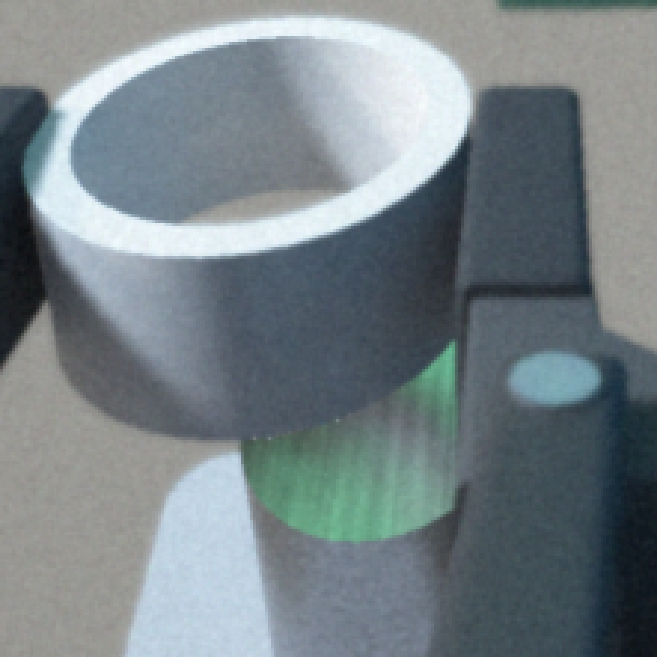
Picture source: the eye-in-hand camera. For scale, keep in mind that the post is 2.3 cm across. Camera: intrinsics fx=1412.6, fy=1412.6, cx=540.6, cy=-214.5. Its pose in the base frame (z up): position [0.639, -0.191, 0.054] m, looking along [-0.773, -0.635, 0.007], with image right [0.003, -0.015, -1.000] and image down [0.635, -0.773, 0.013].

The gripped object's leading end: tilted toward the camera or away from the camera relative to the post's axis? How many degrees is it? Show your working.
Leading end at [273, 287]
10 mm back along its center line: [260, 184]
If it were straight, that would be at [260, 196]
The difference has a component of 13.0 px away from the camera
At about 8.46 px/mm, that's 13.0 / 8.46 = 1.5 mm
Its rear end leans asin(1.5 / 10) = 9° that way, so its leading end points toward the camera
Answer: toward, 9°

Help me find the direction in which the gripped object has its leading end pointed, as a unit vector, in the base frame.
[0.36, -0.93, -0.03]

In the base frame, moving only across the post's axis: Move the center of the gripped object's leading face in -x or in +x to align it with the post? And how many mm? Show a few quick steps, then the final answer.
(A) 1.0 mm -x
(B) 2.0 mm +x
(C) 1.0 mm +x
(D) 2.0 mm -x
Move right ≈ 6.9 mm, along [-0.22, -0.05, -0.97]
Move away from the camera ≈ -2.6 mm, along [-0.95, -0.21, 0.23]
x: 6.9 × -0.22 + -2.6 × -0.95 = 1.0 mm
Answer: C

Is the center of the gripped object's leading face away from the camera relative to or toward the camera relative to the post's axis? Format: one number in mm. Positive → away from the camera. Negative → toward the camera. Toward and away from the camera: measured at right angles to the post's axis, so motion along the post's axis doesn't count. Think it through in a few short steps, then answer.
Leading end at [273, 287], post at [371, 421]
Gap along the axis ≈ 15.1 mm
Pushed straight on, it lands at [290, 412]
Its miss has a component of 24.4 px away from the camera
Scale that way ≈ 9.39 px/mm
Offset = 24.4 / 9.39 = 2.6 mm
Answer: 2.6

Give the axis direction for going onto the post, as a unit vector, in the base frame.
[0.22, -0.98, 0.00]

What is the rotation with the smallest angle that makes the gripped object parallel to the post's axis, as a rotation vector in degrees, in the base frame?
[-2, 0, -9]

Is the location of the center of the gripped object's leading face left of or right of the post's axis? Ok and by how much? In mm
left, 6.9 mm

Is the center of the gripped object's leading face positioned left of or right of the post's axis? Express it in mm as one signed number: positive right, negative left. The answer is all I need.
-6.9

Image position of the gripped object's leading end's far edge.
[264, 173]

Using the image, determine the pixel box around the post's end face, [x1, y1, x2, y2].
[239, 319, 500, 540]

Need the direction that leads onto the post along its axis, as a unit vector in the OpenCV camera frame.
[0.02, 0.89, 0.45]

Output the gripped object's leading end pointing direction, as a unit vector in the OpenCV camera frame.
[0.05, 0.95, 0.31]

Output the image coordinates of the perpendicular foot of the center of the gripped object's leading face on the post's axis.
[358, 295]
